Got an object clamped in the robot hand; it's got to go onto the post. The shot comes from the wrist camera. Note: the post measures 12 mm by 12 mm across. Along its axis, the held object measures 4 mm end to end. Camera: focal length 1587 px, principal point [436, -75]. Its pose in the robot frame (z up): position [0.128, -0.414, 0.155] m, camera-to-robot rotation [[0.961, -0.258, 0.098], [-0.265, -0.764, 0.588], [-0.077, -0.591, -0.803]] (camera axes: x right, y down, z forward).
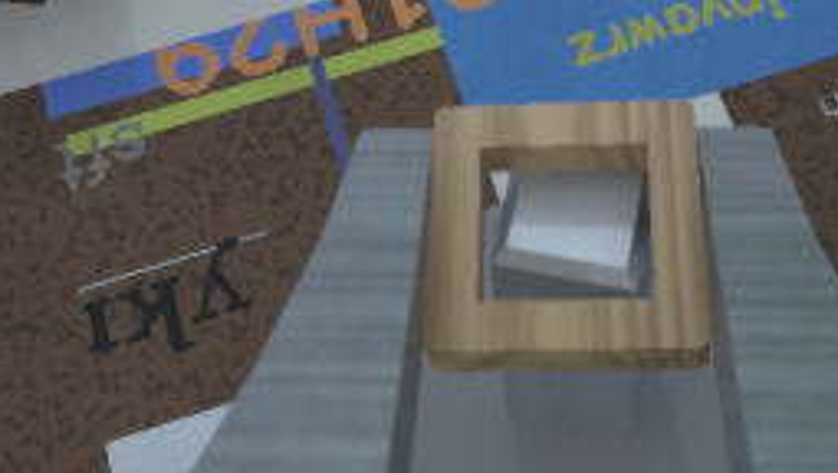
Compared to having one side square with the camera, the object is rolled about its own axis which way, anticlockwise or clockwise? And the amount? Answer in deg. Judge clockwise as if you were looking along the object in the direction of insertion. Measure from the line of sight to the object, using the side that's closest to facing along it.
6 degrees clockwise
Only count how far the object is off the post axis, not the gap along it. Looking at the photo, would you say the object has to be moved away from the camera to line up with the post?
Yes
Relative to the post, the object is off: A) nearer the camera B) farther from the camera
A
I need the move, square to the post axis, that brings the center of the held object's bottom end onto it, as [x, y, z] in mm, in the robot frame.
[2.0, 3.6, 0.0]
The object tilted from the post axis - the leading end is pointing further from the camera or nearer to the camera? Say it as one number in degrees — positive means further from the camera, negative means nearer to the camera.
-2
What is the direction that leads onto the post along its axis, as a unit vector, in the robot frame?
[0.00, 0.00, -1.00]
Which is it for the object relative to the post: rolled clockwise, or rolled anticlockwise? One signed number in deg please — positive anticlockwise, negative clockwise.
+11
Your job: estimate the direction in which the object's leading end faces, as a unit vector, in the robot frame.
[0.03, -0.04, -1.00]
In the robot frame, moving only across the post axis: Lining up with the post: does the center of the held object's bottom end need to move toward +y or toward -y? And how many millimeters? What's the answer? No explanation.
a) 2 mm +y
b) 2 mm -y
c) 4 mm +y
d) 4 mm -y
c
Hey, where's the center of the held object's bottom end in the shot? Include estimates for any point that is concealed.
[567, 244]
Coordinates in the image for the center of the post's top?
[577, 203]
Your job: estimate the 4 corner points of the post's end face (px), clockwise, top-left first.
[530, 141], [646, 161], [626, 268], [506, 246]
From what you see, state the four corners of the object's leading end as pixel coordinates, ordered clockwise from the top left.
[440, 133], [693, 125], [710, 370], [430, 374]
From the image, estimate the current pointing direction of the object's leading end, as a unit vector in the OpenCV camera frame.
[0.12, 0.61, 0.78]
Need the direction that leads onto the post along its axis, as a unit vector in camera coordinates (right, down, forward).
[0.08, 0.59, 0.80]
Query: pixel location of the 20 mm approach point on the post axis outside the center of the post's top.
[575, 75]
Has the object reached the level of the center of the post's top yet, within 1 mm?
Yes
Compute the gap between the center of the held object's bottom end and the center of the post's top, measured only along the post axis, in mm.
1
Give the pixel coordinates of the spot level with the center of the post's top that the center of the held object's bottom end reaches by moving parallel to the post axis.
[567, 249]
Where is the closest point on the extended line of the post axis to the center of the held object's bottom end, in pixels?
[577, 198]
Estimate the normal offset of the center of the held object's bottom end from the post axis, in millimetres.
4
